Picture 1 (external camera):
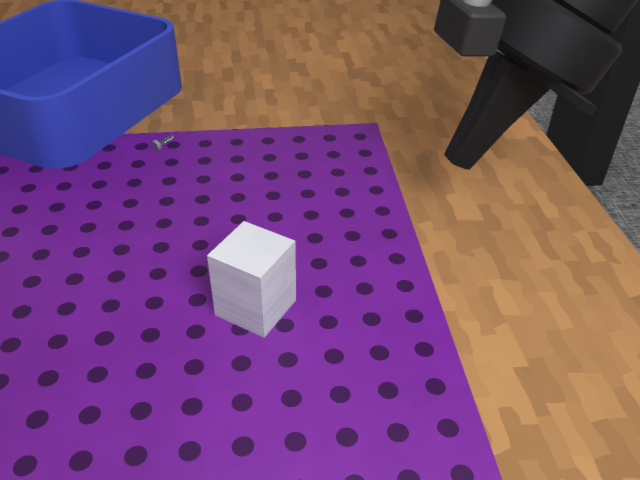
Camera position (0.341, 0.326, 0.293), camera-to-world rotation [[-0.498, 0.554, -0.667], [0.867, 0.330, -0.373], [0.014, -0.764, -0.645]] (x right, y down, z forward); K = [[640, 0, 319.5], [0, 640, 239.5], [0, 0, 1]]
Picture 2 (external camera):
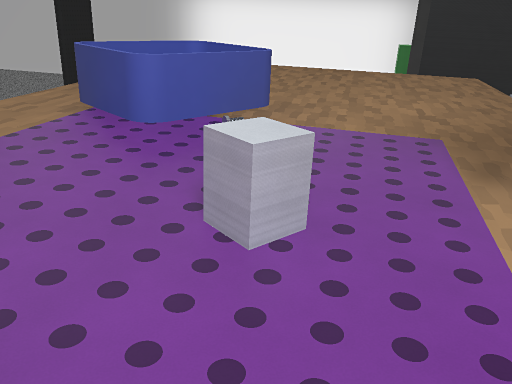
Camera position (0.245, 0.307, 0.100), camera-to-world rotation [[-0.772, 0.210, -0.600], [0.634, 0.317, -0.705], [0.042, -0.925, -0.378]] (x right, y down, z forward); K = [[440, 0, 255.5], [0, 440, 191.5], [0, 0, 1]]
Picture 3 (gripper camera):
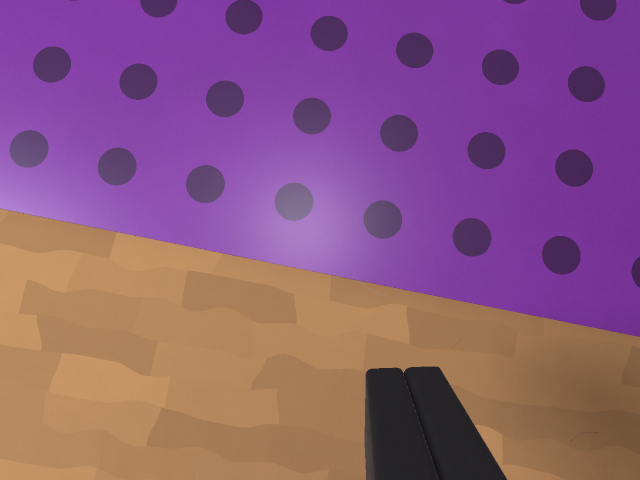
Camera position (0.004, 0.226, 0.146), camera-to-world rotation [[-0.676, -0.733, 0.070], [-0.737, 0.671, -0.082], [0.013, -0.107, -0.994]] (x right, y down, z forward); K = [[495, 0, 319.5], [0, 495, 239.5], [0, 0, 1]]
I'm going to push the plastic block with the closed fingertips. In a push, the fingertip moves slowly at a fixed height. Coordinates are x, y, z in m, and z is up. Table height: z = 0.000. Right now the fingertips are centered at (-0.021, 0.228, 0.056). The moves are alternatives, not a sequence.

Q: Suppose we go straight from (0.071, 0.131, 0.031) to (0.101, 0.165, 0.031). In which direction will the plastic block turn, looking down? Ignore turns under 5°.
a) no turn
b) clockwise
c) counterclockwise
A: b

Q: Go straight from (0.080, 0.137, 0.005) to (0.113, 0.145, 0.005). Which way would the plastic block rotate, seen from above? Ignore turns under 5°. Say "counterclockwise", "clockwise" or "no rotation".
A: counterclockwise

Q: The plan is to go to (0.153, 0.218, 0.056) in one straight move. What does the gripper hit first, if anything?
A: Nothing

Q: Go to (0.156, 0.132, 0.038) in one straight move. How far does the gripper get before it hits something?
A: About 0.126 m

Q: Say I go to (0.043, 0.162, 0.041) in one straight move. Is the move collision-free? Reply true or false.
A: true

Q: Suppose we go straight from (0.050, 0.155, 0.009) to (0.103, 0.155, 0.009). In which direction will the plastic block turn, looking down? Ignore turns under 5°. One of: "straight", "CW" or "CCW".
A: straight

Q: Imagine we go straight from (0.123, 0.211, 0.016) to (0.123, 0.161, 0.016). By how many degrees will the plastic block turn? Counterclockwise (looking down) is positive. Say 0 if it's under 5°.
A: -26

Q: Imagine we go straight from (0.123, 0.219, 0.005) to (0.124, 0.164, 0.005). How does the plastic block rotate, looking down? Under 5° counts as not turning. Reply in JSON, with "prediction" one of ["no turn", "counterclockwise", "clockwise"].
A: {"prediction": "clockwise"}
